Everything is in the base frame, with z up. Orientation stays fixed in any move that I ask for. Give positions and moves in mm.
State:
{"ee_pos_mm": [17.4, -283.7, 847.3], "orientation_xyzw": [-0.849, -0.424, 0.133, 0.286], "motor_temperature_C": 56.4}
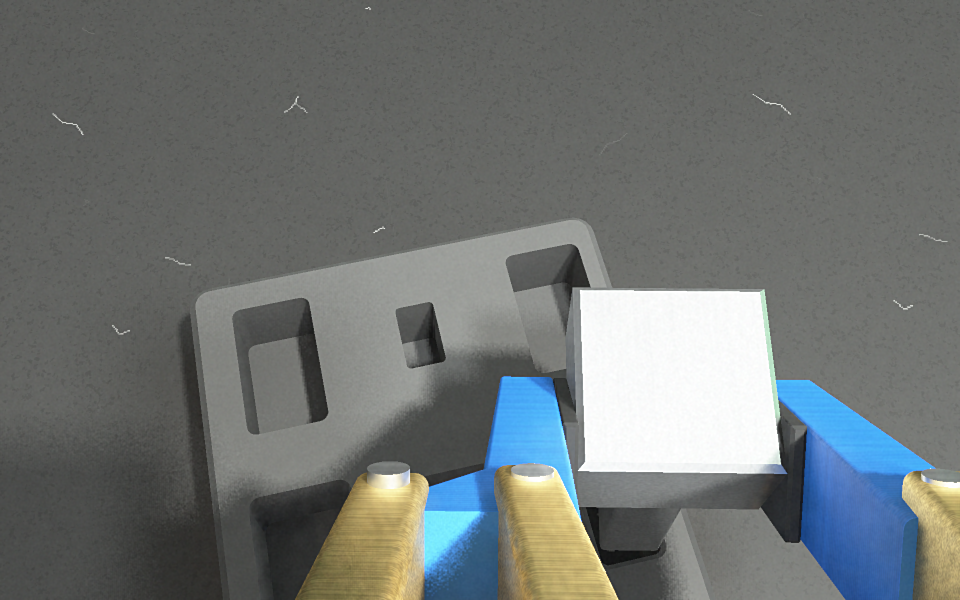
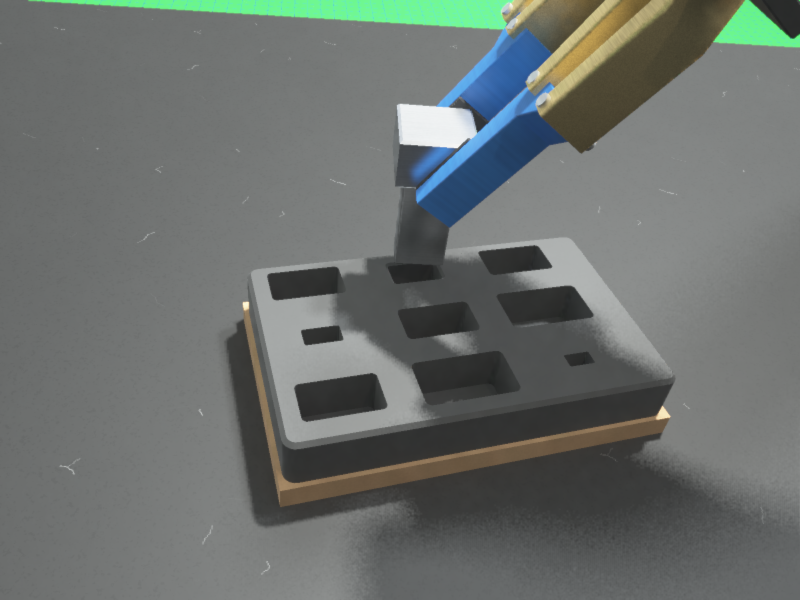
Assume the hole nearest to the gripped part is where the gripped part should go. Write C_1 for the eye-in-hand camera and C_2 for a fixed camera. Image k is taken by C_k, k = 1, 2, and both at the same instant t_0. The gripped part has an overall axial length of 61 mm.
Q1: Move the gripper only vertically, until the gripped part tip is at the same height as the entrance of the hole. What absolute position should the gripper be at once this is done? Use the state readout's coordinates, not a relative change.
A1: [17.4, -283.7, 841.0]
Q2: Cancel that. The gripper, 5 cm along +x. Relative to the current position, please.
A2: [50.0, 0.0, 0.0]
